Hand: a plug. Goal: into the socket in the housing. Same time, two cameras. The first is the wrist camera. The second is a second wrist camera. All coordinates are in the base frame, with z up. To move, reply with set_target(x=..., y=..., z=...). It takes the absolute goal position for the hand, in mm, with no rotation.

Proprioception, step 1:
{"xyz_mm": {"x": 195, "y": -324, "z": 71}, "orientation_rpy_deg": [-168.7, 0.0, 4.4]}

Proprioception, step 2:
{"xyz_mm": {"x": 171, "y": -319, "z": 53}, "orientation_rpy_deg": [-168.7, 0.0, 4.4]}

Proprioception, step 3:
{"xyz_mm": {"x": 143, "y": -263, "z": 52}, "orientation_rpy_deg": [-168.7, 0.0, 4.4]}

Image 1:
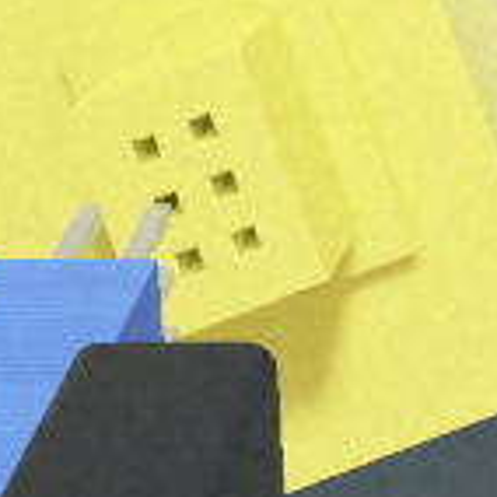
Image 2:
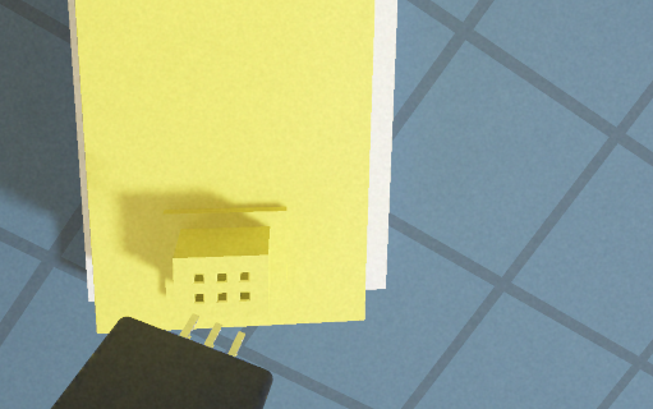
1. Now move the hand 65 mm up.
set_target(x=143, y=-263, z=117)
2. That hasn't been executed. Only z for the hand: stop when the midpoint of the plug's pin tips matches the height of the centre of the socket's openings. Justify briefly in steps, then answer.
Now at {"x": 143, "y": -263, "z": 52}
Move by {"x": 0, "y": 0, "z": -9}
x: 143 + 0 = 143
y: -263 + 0 = -263
z: 52 - 9 = 43
Answer: set_target(x=143, y=-263, z=43)
